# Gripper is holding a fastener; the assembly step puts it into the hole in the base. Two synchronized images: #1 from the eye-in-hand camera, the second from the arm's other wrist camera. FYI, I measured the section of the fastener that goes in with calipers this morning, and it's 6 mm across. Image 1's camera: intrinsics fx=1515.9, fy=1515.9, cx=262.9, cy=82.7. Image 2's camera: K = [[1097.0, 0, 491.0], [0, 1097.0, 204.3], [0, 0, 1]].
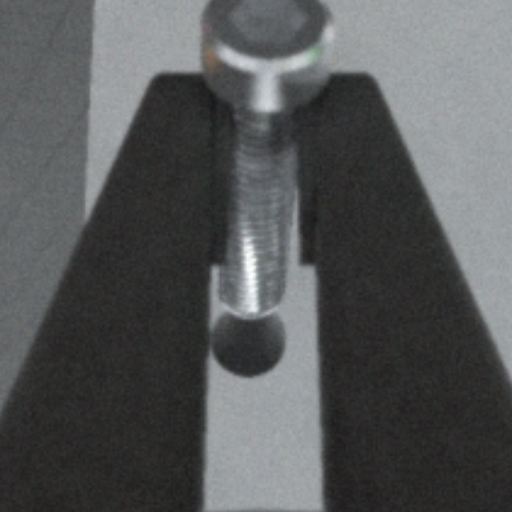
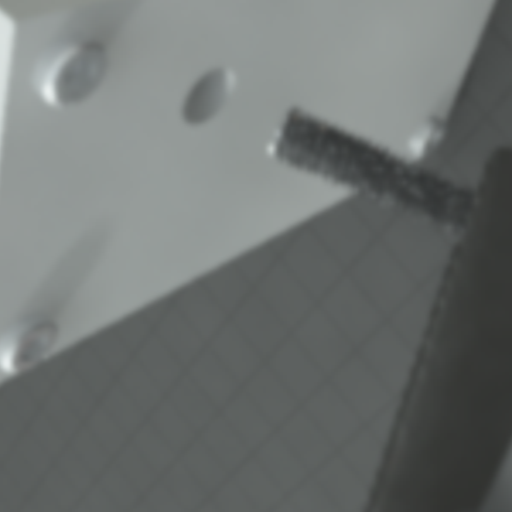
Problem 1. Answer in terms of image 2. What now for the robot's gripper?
Swing the fastener's tail end 14° toward the bottom of the picture and 17° toward the viewer, pivoting on its tip. Shift the fastener 2 mm toward the bottom of the picture and 2 mm toward the viewer. Then push it straight in.
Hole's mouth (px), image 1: (248, 339)
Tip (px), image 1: (251, 291)
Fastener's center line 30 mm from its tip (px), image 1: (266, 46)
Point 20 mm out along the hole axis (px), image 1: (257, 286)
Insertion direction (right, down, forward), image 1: [-0.04, 0.36, 0.93]
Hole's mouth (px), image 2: (208, 96)
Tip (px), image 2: (281, 131)
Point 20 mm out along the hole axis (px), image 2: (355, 208)
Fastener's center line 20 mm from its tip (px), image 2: (462, 210)
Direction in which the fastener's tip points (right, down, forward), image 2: [-0.92, -0.40, -0.03]
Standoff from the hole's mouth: 8 mm
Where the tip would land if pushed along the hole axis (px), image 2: (226, 89)
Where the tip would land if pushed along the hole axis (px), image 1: (247, 311)
